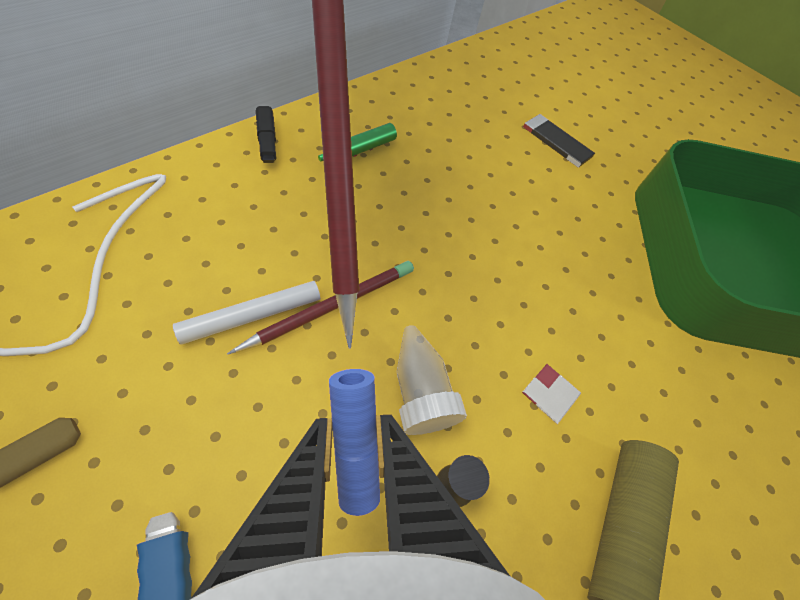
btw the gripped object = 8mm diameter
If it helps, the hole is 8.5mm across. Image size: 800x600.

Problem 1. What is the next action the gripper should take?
It's lined up and straight, so push it straight in.
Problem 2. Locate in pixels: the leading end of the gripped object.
(349, 348)
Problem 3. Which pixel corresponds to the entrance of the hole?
(351, 378)
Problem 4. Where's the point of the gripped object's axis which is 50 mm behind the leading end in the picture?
(339, 185)
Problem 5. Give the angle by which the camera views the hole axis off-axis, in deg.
64°
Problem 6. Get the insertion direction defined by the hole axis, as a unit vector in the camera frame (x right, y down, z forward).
[0.03, 0.96, 0.28]
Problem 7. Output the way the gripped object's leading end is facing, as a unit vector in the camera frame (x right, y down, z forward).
[0.03, 0.96, 0.28]
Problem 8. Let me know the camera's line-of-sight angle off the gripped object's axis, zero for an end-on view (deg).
68°
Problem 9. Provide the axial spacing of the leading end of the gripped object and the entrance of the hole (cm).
1.07 cm
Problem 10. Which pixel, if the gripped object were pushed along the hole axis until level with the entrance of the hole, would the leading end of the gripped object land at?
(351, 378)
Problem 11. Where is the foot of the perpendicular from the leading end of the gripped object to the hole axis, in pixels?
(349, 348)
